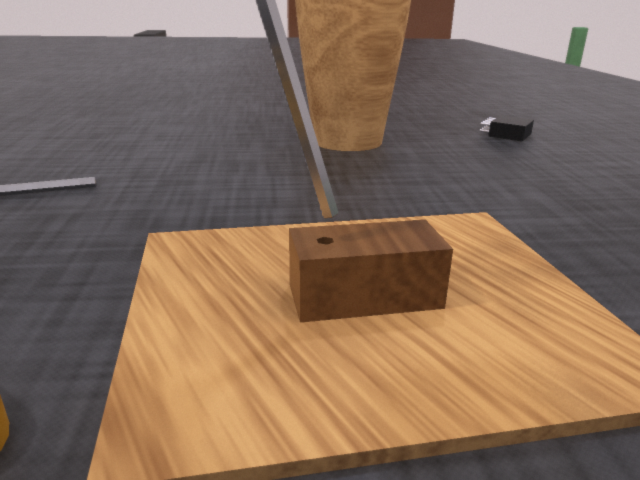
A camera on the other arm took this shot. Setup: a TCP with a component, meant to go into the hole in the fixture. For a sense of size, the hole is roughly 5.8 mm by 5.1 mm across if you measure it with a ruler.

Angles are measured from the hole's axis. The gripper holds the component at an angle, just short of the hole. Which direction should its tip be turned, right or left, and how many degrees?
Left, 17 degrees
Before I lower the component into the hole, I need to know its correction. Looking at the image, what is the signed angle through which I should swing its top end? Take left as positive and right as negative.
-17°
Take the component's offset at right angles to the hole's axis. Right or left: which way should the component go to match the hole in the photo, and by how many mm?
Left, 1.5 mm
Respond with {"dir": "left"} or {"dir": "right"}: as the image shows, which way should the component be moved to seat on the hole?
{"dir": "left"}
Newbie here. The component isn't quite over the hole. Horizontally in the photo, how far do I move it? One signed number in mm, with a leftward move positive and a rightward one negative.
+1.5 mm
